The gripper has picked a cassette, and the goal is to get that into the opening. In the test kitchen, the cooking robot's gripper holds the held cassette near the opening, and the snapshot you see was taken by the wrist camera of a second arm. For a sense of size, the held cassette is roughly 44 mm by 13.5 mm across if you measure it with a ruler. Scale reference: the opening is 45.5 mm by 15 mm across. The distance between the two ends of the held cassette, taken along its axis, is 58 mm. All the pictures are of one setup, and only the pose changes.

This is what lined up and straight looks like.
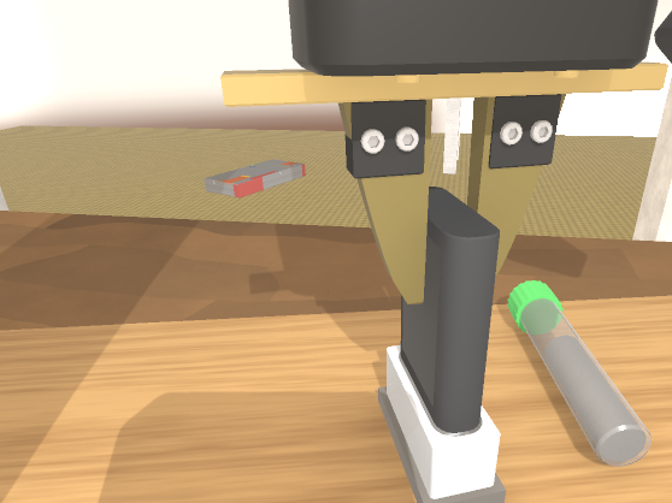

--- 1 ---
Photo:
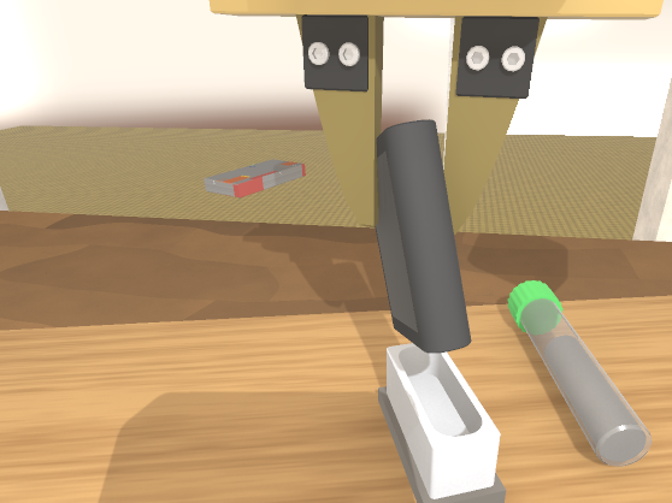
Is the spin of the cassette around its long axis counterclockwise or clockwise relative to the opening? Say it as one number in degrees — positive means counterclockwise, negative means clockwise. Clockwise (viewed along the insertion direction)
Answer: -1

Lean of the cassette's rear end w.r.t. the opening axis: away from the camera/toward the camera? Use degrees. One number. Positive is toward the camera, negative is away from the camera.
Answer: -18

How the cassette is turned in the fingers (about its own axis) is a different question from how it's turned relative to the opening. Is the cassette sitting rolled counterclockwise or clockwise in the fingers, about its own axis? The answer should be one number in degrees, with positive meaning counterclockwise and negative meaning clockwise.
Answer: 26

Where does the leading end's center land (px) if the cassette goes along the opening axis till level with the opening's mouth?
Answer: (426, 384)

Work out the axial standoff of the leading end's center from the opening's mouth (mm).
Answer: 19

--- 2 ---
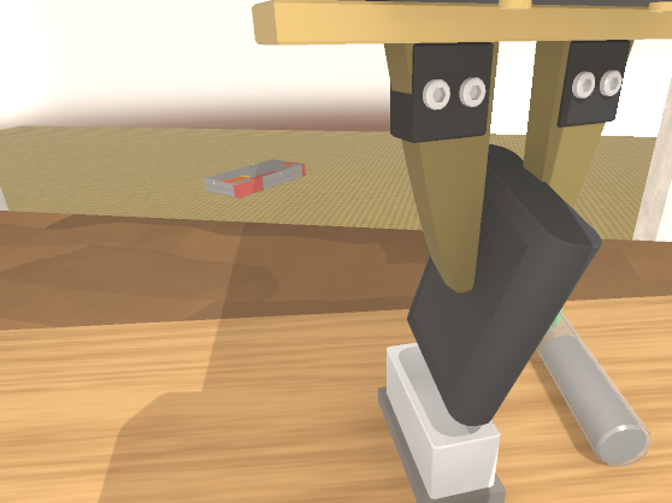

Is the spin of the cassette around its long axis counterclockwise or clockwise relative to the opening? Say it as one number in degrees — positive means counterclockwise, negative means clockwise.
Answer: 4

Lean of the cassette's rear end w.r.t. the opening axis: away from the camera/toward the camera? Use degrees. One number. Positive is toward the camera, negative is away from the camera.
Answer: 10

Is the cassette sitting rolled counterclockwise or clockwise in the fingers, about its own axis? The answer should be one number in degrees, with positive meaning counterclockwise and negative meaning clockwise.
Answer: -10

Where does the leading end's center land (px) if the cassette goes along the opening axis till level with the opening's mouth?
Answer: (444, 398)

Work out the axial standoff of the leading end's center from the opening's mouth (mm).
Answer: 13
